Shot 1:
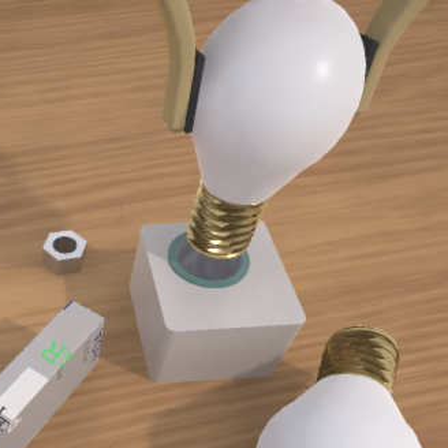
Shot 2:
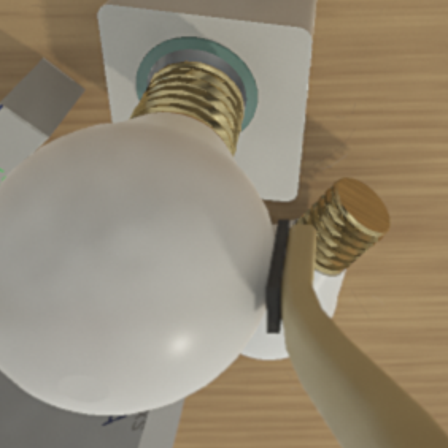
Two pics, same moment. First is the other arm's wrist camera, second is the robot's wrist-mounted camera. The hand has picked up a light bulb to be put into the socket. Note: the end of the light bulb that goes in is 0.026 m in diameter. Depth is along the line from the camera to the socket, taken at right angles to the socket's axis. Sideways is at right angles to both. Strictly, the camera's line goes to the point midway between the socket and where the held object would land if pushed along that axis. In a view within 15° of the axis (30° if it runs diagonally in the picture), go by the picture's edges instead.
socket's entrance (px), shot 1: (208, 256)
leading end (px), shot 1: (216, 238)
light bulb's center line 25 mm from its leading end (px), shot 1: (236, 183)
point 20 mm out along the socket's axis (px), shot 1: (223, 216)
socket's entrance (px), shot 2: (197, 94)
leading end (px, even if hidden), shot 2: (196, 102)
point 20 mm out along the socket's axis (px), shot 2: (180, 134)
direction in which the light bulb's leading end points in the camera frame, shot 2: [-0.02, -0.59, 0.81]
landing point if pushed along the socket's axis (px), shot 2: (202, 88)
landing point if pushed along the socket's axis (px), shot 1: (211, 252)

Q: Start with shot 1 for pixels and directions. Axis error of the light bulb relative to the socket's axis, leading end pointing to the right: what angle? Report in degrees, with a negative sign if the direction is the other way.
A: -1

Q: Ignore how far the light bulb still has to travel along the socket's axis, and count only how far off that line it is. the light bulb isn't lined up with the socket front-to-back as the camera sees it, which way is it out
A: back, away from the camera

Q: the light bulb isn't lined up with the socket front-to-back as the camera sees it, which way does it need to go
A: forward, toward the camera

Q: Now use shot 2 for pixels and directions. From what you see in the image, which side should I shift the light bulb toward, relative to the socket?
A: The left

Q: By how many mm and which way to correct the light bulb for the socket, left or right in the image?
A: 0.8 mm left

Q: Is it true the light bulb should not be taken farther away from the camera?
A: No
